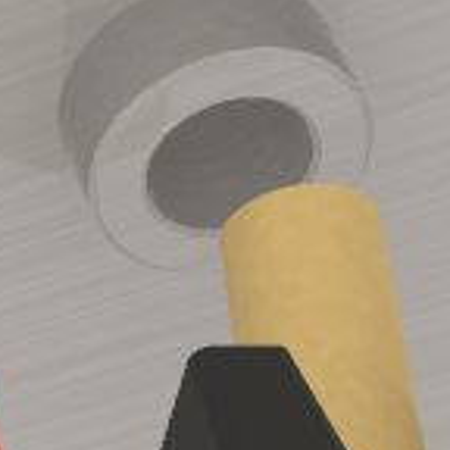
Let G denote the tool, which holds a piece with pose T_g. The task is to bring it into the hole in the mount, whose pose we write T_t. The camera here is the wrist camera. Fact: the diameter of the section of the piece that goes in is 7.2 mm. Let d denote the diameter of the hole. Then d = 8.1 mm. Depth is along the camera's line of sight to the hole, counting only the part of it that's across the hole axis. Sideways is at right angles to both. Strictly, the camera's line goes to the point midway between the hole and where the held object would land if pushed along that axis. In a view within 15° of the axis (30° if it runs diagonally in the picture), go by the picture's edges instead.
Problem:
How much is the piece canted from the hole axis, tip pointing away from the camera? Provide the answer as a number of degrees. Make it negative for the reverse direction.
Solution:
-10
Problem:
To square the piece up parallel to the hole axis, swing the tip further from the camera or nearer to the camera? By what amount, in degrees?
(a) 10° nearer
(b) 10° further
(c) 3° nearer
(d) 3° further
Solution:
b
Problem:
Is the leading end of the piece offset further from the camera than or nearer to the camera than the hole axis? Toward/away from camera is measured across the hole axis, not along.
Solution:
Nearer
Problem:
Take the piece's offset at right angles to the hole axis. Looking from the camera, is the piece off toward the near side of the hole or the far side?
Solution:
Near side
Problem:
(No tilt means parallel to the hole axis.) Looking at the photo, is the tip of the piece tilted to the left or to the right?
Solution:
To the right.
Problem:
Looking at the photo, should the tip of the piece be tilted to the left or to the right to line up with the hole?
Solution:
To the left.
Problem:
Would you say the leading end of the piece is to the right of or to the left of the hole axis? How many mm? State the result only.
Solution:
1.5 mm right
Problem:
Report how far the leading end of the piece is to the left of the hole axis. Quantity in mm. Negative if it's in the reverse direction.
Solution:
-1.5
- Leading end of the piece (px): [298, 231]
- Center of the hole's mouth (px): [231, 168]
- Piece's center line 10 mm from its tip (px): [327, 398]
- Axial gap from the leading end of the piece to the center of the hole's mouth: 7.3 mm
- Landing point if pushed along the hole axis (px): [256, 146]
